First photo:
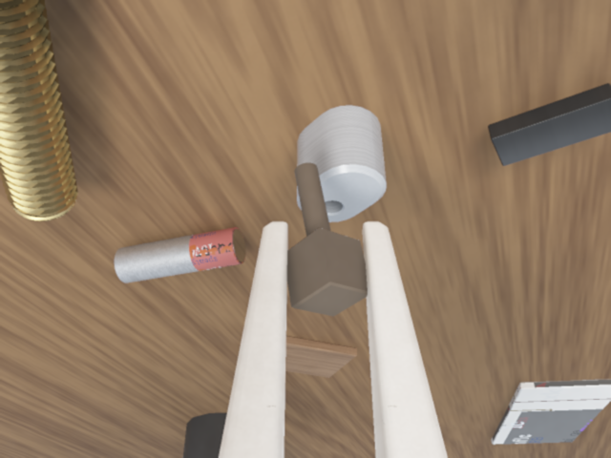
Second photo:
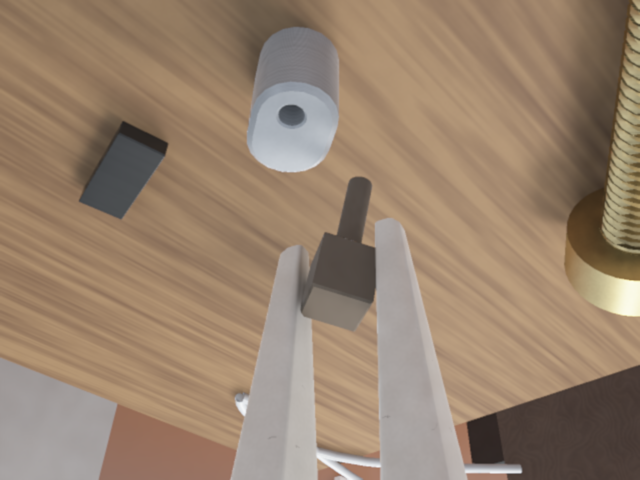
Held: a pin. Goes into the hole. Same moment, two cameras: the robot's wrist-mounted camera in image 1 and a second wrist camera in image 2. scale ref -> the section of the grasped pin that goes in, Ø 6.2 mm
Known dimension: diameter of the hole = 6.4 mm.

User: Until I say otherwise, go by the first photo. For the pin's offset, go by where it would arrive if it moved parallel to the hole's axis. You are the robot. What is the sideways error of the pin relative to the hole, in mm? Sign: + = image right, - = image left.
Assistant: -7.1 mm
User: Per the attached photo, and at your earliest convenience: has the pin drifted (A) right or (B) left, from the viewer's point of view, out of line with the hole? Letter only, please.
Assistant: B
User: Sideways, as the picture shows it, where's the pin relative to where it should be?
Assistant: Too far left
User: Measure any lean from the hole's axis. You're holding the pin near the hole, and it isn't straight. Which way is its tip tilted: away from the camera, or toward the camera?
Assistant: toward
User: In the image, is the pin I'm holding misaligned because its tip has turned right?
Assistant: No
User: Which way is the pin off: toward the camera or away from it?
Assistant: Toward the camera, 23.5 mm.
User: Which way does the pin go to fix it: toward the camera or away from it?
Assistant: Away from the camera, 23.5 mm.
